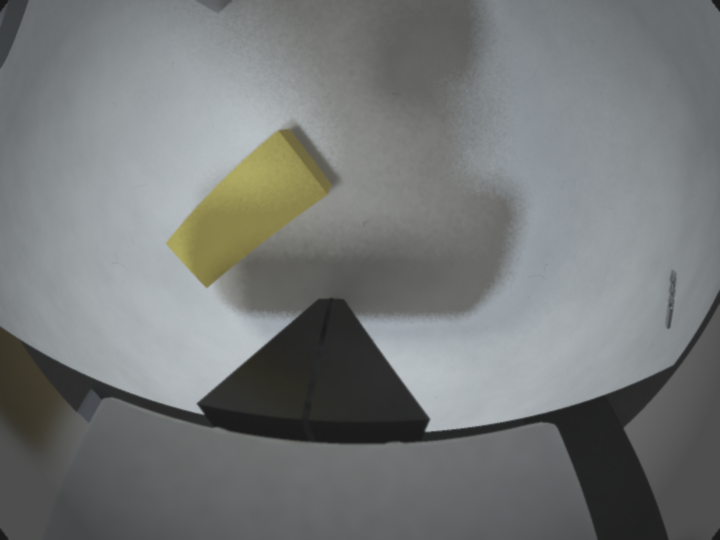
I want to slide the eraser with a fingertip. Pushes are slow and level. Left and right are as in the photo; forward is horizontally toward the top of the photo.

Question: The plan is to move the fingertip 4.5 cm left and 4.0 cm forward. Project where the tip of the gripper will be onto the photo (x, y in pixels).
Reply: (203, 217)

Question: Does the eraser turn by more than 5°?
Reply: Yes.
